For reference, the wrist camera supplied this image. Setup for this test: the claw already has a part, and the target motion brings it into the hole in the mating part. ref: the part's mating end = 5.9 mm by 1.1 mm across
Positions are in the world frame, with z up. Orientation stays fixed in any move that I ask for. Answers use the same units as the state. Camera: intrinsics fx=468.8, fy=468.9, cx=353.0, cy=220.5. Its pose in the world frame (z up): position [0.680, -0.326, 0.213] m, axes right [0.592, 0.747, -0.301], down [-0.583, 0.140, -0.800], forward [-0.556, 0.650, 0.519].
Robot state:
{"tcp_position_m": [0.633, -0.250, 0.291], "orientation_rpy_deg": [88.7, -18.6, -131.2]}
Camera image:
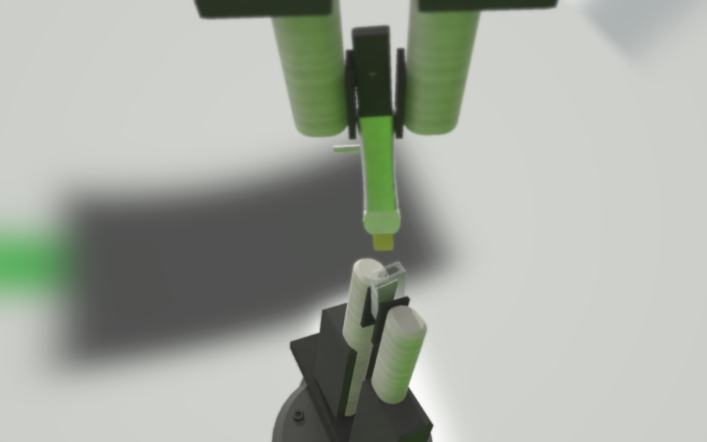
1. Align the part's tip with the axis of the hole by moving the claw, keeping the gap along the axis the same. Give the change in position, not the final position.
[0.000, -0.002, -0.008]

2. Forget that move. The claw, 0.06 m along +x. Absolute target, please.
[0.693, -0.250, 0.291]

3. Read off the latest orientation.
[88.7, -18.6, -131.2]
